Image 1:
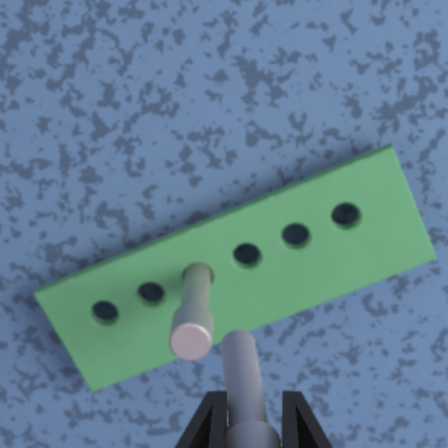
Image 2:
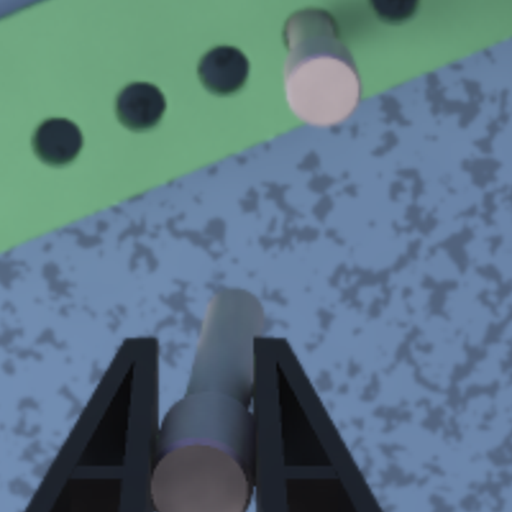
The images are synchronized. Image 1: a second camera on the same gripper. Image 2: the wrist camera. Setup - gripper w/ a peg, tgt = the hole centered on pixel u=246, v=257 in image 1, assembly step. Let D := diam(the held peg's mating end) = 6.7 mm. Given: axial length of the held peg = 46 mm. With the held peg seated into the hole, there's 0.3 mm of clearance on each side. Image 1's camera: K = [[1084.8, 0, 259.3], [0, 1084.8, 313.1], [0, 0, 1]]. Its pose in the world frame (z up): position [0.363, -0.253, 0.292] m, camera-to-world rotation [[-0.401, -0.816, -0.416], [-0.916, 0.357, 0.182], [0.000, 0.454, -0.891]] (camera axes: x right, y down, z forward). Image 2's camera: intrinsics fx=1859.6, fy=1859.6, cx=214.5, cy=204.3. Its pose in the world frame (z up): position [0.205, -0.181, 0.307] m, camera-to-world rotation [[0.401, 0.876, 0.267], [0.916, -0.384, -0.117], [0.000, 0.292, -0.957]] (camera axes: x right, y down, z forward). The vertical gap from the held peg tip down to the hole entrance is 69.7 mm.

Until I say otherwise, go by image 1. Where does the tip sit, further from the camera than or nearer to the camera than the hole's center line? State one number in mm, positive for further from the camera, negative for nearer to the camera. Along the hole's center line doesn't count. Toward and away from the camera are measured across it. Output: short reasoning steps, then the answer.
Image 1: tip at [237, 344], hole at [246, 257]
Image 2: tip at [235, 314], hole at [225, 70]
Let g be the gap along the axis, d the offset away from image 1's camera, and s the offset to the right in image 1
s ≈ -1.2 mm
In image 1 it looks 16.8 mm out along the axis: 0.41 g + 0.91 d = 16.8
In image 2 it looks 27.8 mm out along the axis: 0.22 g - 0.97 d - 0.06 s = 27.8
Solving: g = 69.5 mm, d = -12.8 mm
=> -12.8
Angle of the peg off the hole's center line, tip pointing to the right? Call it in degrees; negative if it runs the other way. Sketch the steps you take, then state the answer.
Tip at [237, 344]
30 mm back along its center line: [249, 429]
If it were straight, that would be at [234, 429]
The difference has a component of 14.6 px to the right
At about 5.93 px/mm, that's 14.6 / 5.93 = 2.5 mm
Its back end leans asin(2.5 / 30) = 5° that way, so its tip points to the left
=> -5
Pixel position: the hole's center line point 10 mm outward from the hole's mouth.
[245, 273]
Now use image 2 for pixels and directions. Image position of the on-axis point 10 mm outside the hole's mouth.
[226, 85]
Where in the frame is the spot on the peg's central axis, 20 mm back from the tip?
[221, 381]
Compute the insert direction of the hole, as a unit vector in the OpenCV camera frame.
[0.00, -0.29, 0.96]
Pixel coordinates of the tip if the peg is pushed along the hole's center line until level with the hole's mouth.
[230, 152]
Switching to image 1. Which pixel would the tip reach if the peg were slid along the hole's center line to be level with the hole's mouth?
[242, 210]
